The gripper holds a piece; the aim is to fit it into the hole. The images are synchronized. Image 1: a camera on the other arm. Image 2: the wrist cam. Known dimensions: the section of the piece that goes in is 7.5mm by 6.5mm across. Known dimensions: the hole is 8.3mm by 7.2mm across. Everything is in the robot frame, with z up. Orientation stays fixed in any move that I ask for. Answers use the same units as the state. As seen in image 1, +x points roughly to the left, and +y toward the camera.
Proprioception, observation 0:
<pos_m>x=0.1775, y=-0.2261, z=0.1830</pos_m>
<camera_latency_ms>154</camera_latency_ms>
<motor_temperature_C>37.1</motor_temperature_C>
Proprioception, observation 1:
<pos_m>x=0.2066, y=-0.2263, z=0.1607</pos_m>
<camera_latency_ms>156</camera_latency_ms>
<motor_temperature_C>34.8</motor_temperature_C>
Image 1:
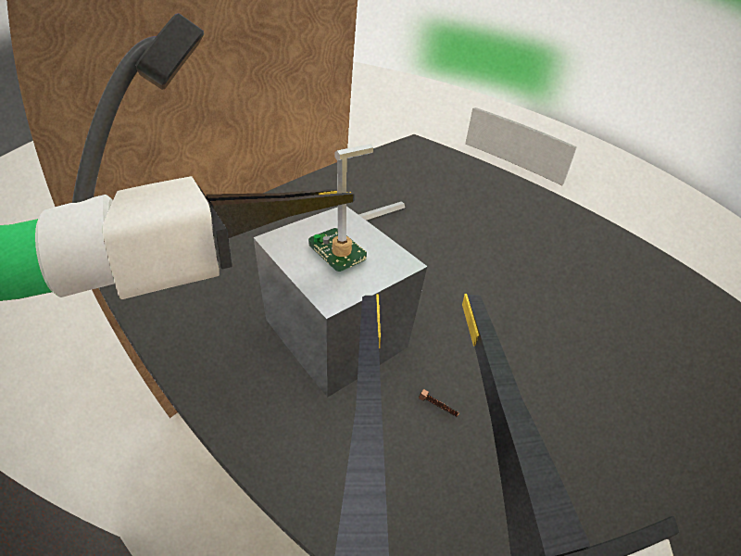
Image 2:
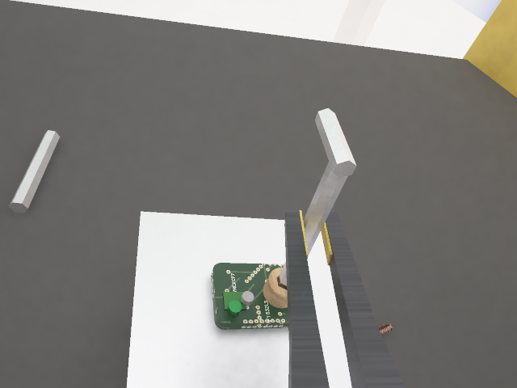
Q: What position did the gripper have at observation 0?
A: x=0.1775, y=-0.2261, z=0.1830
